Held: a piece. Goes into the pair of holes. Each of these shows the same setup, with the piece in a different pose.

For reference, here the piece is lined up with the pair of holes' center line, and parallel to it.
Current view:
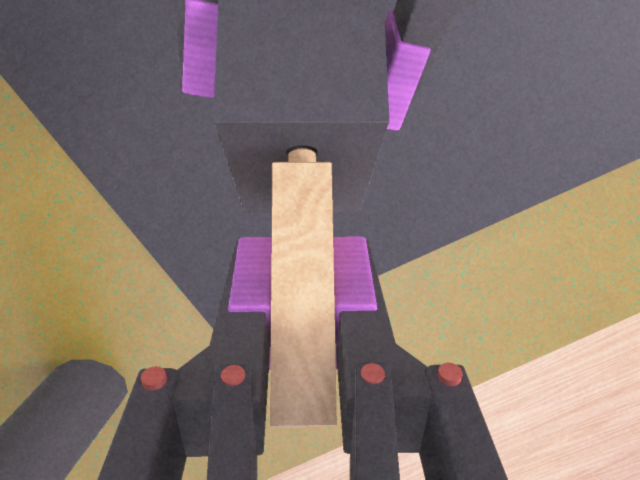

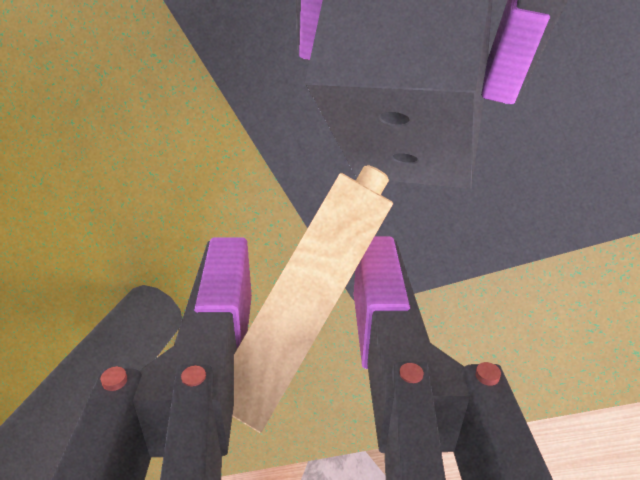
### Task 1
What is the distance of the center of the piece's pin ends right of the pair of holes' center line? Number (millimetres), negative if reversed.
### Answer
-5.6
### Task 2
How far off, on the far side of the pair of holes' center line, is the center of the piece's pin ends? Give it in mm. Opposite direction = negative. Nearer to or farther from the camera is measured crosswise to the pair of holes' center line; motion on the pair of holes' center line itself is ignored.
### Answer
-4.9
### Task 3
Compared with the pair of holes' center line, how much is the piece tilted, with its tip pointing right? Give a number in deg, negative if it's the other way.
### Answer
+19.7
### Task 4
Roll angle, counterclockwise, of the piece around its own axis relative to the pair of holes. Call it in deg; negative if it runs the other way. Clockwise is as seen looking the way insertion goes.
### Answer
-16.2
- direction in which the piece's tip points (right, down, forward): [0.50, -0.86, 0.06]
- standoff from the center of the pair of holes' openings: 15.3 mm

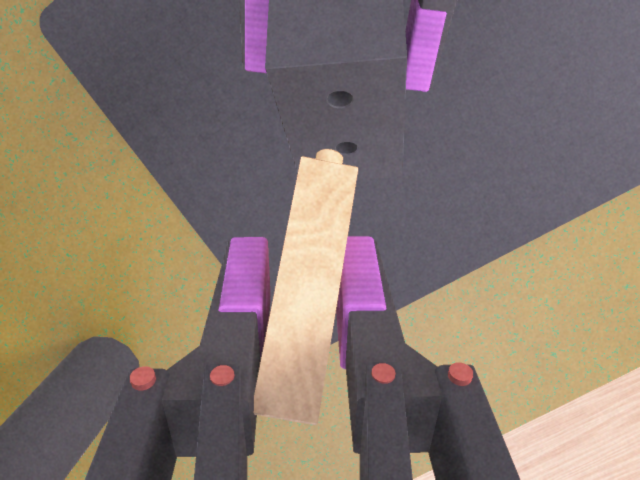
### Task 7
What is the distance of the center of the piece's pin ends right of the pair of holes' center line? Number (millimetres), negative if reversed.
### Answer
-6.0
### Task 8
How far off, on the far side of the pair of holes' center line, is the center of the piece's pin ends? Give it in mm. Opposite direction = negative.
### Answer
-15.9
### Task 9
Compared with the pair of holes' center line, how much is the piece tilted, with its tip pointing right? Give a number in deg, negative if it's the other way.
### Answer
+9.3
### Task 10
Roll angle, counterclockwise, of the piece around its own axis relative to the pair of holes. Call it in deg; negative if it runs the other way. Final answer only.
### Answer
-12.8
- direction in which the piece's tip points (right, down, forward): [0.16, -0.94, 0.31]
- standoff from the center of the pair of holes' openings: 28.9 mm

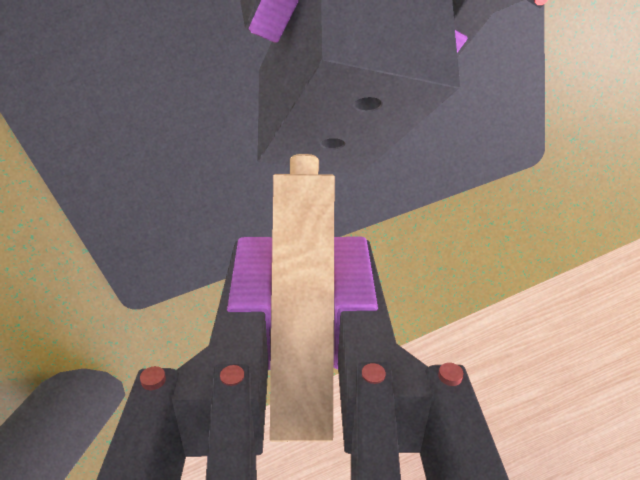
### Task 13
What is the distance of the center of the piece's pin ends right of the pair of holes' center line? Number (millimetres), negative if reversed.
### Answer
-13.5
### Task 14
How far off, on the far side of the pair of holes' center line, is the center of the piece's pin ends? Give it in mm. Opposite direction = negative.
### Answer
-15.4
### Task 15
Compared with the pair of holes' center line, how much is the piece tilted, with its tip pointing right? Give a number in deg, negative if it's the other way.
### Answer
+1.4
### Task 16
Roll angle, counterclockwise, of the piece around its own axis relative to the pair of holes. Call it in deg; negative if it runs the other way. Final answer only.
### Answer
+18.7
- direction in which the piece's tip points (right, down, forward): [0.01, -1.00, 0.09]
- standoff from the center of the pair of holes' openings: 20.9 mm

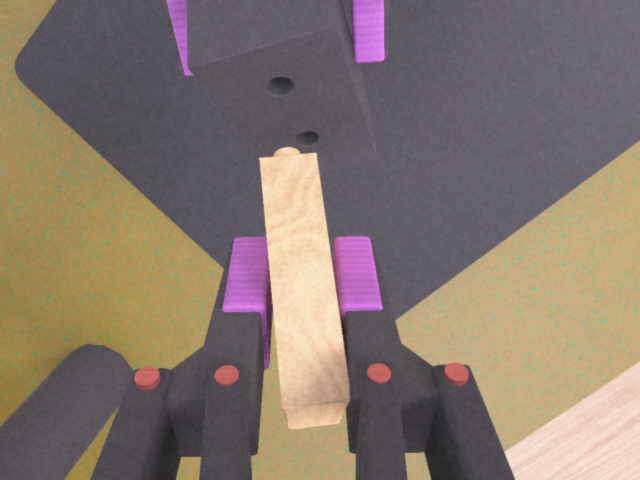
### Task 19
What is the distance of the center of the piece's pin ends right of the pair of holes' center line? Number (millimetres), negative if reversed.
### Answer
-4.0
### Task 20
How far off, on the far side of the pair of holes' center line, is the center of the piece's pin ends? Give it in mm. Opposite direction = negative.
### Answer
+1.0
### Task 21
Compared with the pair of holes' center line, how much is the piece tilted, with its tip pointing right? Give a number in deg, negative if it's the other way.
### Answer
-0.7
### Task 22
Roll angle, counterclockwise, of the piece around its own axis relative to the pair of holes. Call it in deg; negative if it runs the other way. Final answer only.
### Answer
-16.3
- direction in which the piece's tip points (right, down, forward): [-0.12, -0.90, 0.41]
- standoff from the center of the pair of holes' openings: 22.1 mm

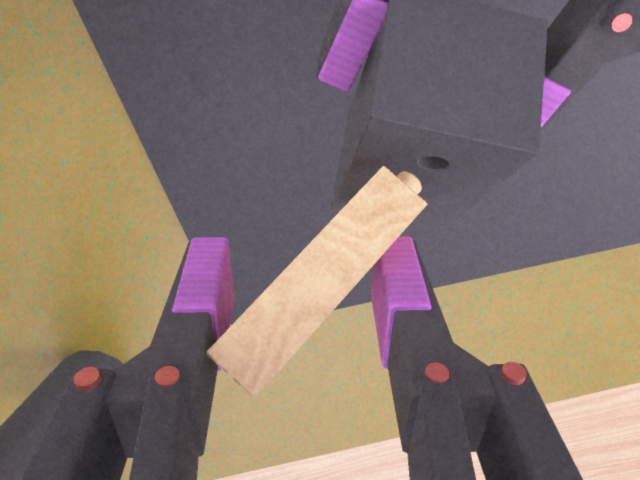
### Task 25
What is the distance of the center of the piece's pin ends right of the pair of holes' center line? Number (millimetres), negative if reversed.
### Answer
-4.8
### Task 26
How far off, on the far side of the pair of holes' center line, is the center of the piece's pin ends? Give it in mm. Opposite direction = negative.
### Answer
+0.7
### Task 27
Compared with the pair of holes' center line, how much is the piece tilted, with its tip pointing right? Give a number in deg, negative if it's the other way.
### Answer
+30.7
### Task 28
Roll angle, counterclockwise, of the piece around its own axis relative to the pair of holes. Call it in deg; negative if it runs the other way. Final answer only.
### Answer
+0.4
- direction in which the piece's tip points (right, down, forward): [0.66, -0.70, 0.28]
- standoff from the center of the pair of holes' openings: 5.1 mm

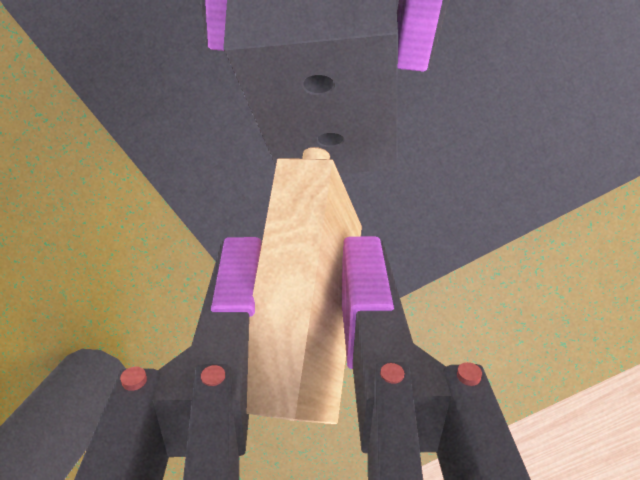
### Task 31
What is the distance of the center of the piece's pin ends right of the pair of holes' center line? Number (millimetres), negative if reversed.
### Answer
+0.7
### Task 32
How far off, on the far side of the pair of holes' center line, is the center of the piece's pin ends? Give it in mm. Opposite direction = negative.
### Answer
+8.1
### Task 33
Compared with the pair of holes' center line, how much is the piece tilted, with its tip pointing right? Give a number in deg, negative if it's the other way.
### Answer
+8.1
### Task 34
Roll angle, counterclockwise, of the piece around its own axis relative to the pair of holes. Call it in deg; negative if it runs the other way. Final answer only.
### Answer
+5.4
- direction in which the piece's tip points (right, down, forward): [0.14, -0.94, 0.31]
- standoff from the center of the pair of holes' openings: 15.1 mm

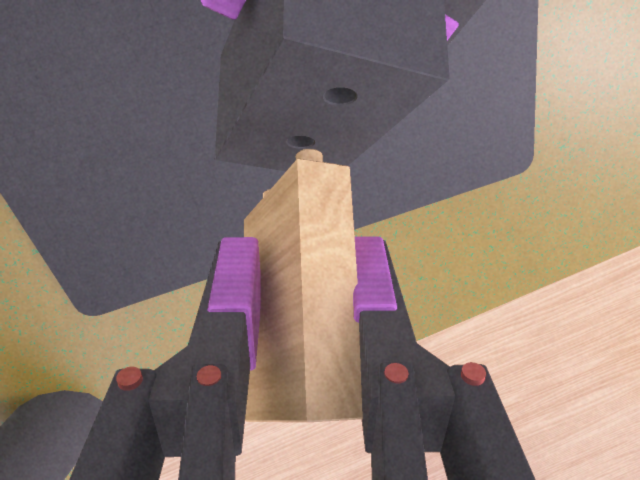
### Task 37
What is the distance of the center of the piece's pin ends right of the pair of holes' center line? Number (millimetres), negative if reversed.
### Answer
-7.7
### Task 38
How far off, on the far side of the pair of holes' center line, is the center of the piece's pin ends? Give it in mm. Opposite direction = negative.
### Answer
+13.5
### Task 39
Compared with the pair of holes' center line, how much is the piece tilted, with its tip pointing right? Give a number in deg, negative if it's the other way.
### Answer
-2.7
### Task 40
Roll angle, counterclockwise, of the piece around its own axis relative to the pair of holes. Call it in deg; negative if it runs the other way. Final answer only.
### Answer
-1.4
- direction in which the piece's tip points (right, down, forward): [-0.05, -0.95, 0.30]
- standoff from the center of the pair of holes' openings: 9.9 mm
